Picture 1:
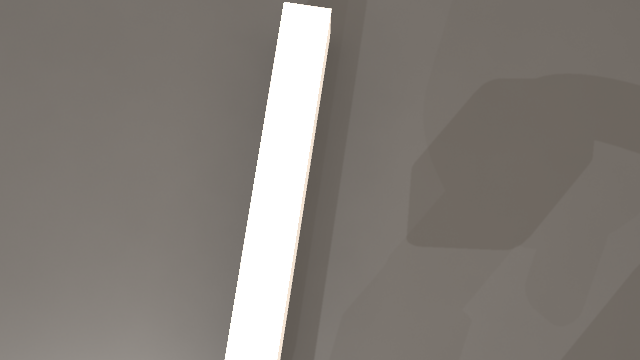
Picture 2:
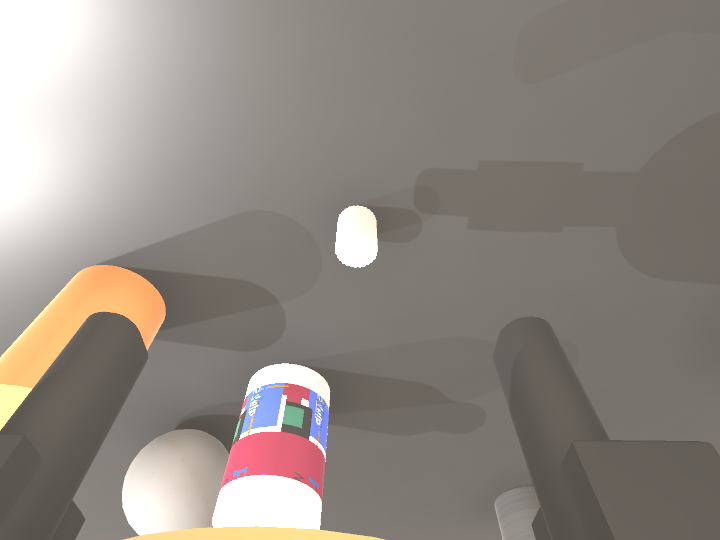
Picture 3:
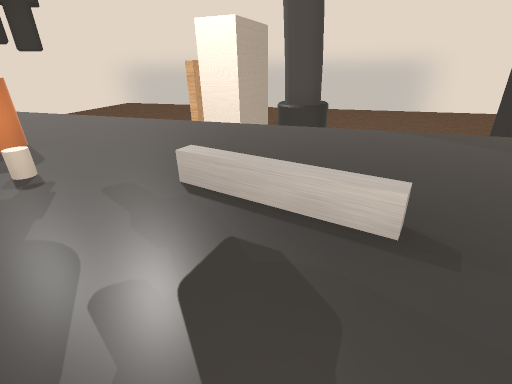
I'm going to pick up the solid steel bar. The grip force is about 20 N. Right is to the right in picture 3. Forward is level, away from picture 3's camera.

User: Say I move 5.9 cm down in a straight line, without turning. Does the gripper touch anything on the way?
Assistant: No
